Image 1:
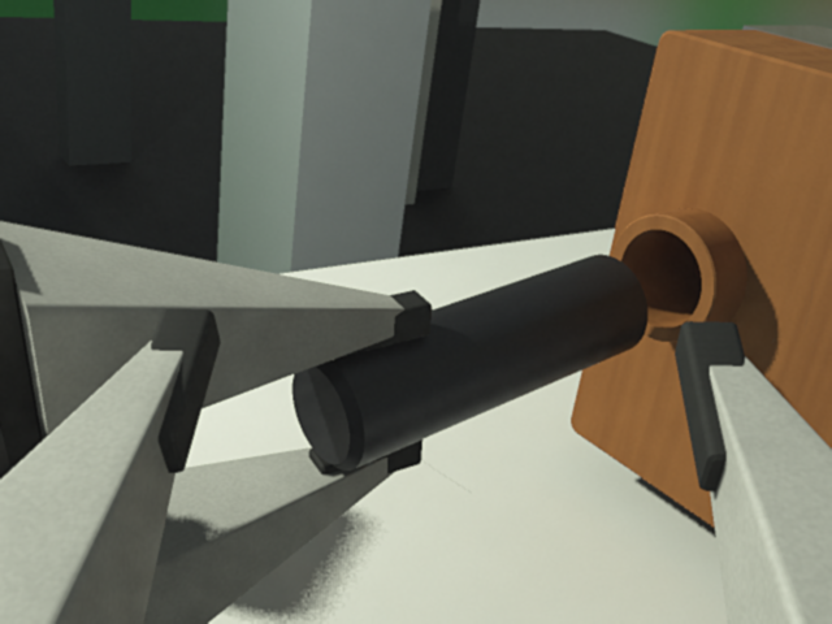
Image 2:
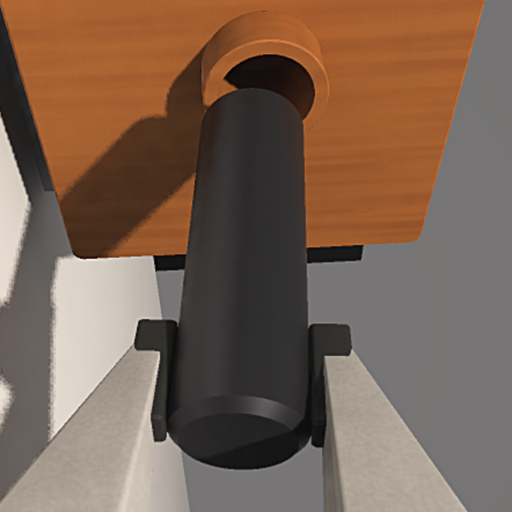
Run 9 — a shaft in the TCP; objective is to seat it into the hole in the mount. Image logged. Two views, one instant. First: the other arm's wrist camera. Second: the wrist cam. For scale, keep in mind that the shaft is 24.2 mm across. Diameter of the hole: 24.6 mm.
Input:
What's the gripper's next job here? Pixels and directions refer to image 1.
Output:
Swing the shaft's back end 4 deg toward the top of the picture and 3 deg to the near side, pivoting on its tip. Shift the shaft 2.5 mm toward the top of the picture and 4.0 mm to the near side. Then push it straight in.
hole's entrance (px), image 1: [659, 279]
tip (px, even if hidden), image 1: [613, 301]
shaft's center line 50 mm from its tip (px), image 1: [454, 362]
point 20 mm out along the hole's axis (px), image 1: [605, 292]
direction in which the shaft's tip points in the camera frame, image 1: [0.79, -0.26, 0.56]
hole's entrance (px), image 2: [265, 98]
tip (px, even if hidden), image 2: [252, 126]
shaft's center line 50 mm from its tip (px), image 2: [245, 288]
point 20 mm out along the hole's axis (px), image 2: [272, 149]
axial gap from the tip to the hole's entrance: 13.6 mm
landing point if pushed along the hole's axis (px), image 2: [248, 92]
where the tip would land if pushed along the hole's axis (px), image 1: [649, 291]
